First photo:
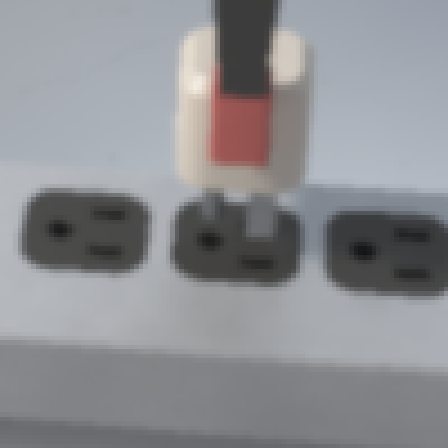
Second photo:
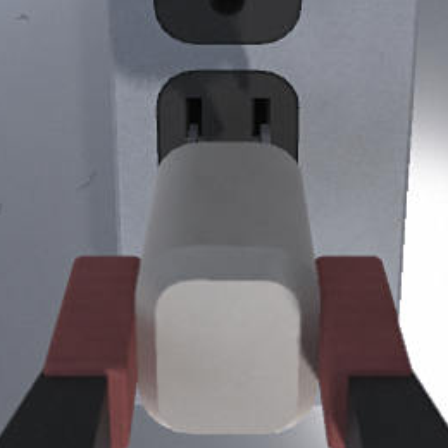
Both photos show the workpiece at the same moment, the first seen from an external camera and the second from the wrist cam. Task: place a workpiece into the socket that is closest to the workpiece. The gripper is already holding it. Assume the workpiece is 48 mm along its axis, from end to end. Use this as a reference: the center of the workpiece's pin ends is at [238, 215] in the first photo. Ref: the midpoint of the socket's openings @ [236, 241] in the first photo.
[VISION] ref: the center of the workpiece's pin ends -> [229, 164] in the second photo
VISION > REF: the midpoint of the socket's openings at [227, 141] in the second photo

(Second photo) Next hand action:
It's lined up and straight, so guide it straight in.
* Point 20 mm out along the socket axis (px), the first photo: [240, 177]
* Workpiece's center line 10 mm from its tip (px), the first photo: [240, 183]
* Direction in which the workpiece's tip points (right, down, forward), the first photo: [0.03, 0.78, 0.62]
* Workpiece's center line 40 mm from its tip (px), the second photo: [227, 316]
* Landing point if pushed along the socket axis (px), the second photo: [229, 141]
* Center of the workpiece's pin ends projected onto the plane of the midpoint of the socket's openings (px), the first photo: [236, 242]
